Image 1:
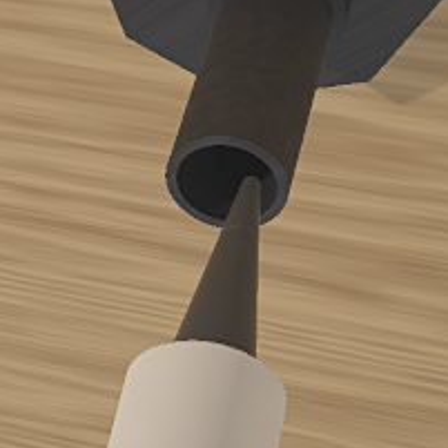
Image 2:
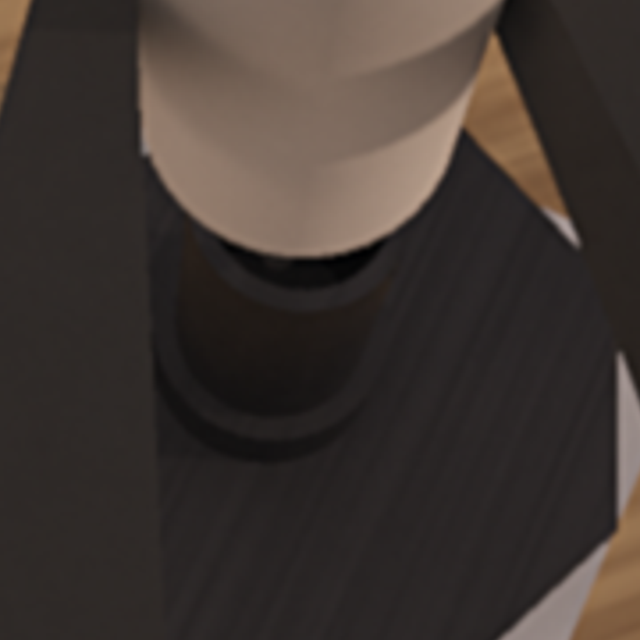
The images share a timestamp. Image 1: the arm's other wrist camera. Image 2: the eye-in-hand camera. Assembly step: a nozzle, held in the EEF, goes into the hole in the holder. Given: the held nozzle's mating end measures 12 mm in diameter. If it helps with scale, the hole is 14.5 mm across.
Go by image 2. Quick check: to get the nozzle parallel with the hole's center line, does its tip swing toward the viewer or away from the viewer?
Toward
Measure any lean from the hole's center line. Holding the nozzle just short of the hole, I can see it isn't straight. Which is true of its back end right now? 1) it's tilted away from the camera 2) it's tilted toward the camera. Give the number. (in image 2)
2
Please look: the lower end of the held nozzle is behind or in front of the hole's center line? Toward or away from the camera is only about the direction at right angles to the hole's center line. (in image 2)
In front
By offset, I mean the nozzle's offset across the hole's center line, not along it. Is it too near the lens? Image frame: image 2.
Yes
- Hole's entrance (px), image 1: (226, 184)
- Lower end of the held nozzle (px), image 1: (251, 182)
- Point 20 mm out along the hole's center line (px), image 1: (194, 295)
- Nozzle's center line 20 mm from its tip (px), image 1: (226, 296)
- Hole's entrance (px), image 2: (301, 200)
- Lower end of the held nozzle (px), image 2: (277, 253)
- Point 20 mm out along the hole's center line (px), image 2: (323, 109)
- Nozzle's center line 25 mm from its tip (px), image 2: (291, 152)
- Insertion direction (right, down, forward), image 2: [0.00, 0.43, 0.90]
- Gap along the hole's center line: 3 mm
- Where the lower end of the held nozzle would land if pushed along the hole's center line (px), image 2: (275, 264)
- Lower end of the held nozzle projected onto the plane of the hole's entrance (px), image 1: (255, 167)
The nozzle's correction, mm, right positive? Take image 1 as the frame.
-3 mm
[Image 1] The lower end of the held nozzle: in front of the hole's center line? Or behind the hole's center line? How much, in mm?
5 mm in front
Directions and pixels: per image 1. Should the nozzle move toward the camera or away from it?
away
